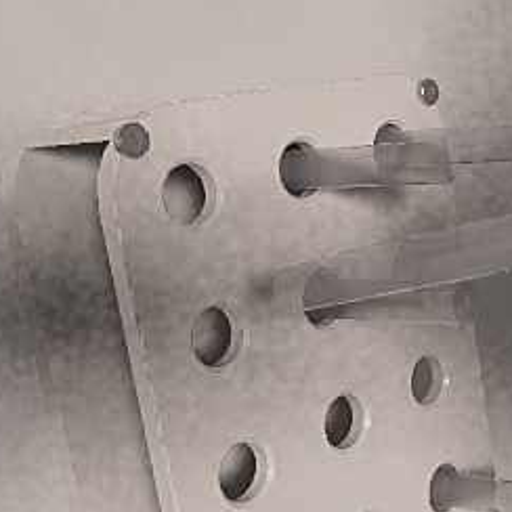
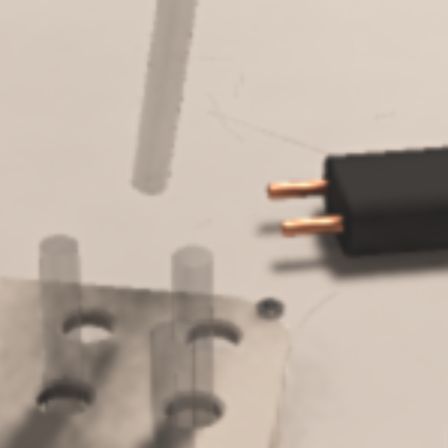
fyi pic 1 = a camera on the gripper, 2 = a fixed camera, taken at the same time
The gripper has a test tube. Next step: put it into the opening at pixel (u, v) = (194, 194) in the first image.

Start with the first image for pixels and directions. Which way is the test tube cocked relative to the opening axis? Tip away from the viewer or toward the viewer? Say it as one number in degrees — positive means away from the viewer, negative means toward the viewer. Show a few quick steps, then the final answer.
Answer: If it were straight, the test tube would be seen about 42° from end-on
It's seen about 47° from end-on
Its tail end leans 47 - 42 = 5° away from the viewer, so its tip points toward the viewer
Answer: -5
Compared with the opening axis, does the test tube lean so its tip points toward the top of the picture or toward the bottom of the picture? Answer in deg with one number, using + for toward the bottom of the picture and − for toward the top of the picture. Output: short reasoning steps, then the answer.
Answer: Tip at [288, 289]
30 mm back along its center line: [434, 258]
If it were straight, that would be at [426, 293]
The difference has a component of 34.1 px toward the top of the picture
At about 6.61 px/mm, that's 34.1 / 6.61 = 5.2 mm
Its tail end leans asin(5.2 / 30) = 10° that way, so its tip points toward the bottom of the picture
Answer: 10
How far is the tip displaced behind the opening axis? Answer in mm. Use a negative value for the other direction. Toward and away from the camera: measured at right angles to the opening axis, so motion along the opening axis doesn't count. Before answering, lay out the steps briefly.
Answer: The first image: tip at [288, 289], opening at [194, 194]
The second image: tip at [148, 184], opening at [211, 335]
Let g be the gap along the axis, d the offset away from the first image's camera, and s the offset downward in the first image
s ≈ 16.7 mm
In the first image it looks 13.6 mm out along the axis: 0.61 g + 0.79 d - 0.05 s = 13.6
In the second image it looks 32.6 mm out along the axis: 0.83 g - 0.53 d + 0.19 s = 32.6
Solving: g = 31.6 mm, d = -6.1 mm
Answer: -6.1
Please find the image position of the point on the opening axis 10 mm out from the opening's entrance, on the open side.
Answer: [230, 192]
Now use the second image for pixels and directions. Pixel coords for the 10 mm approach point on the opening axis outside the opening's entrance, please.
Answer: [211, 297]
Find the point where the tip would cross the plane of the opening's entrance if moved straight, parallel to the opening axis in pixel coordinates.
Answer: [150, 306]
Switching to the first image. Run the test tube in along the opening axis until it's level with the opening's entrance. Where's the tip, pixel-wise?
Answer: [167, 285]
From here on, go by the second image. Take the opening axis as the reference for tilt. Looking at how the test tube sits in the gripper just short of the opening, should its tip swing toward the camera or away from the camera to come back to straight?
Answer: Its tip should swing 8° toward the camera.
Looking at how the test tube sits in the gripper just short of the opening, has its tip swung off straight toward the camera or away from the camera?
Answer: Its tip has swung 8° away from the camera.
